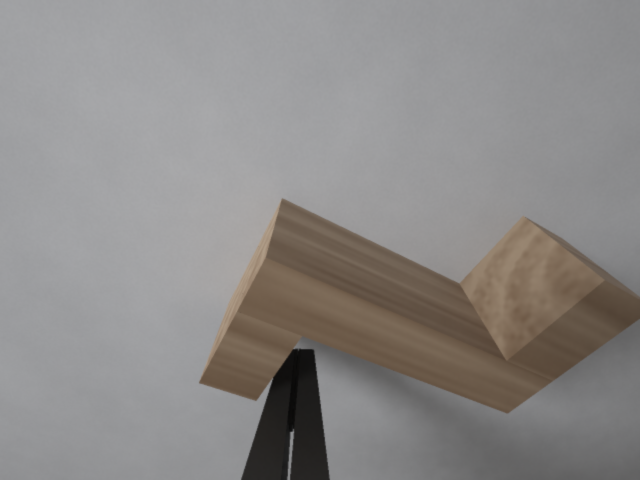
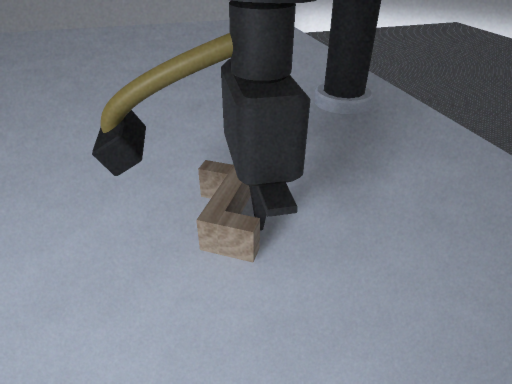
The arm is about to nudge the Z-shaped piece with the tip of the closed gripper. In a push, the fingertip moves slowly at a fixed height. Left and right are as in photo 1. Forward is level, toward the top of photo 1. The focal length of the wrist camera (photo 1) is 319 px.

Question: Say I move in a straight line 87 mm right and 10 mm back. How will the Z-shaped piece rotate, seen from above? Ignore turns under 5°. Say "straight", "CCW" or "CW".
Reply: straight

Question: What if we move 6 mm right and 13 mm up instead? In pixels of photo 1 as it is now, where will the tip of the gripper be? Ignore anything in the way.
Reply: [313, 383]
